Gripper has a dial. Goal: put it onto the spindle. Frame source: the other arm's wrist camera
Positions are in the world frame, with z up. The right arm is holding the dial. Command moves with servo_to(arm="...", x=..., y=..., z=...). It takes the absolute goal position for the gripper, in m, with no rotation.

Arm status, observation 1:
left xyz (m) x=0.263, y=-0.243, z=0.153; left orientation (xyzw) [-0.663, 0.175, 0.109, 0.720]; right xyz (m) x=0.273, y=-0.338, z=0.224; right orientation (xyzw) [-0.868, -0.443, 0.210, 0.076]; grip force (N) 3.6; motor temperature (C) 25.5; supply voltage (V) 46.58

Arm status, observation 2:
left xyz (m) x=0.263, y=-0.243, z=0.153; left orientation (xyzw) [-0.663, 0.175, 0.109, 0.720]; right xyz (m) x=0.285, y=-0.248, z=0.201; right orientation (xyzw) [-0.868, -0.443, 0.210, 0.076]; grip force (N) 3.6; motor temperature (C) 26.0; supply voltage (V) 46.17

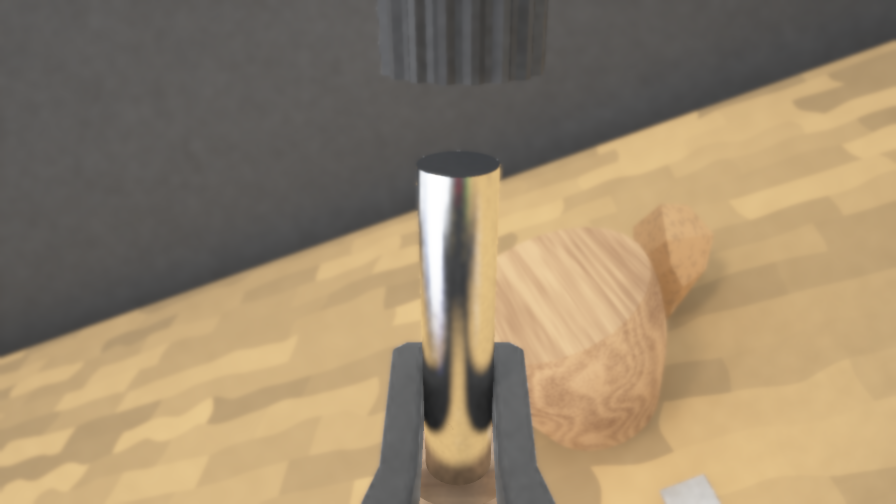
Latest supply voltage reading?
46.17 V
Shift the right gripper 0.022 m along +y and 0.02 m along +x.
servo_to(arm="right", x=0.305, y=-0.226, z=0.201)
